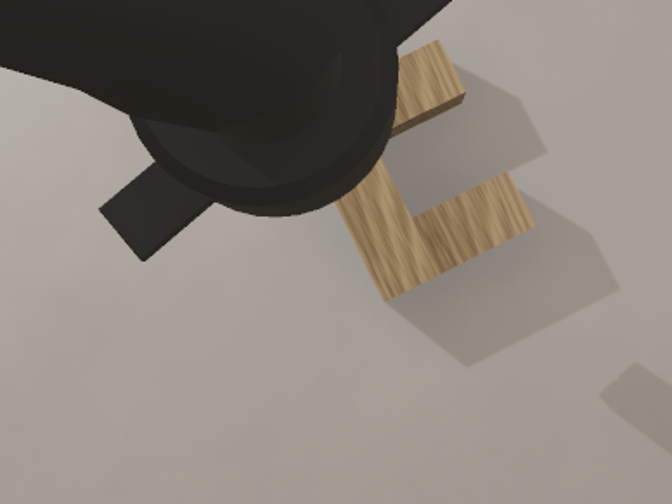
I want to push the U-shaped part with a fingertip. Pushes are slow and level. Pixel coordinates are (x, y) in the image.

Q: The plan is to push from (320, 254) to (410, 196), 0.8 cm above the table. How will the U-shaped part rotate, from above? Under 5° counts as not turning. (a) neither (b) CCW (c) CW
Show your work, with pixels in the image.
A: In the image, it goes mostly right.
The center of mass is at (401, 176).
The push's line passes below the center of mass.
Pushing right, below the center of mass, turns it counterclockwise.
Answer: b
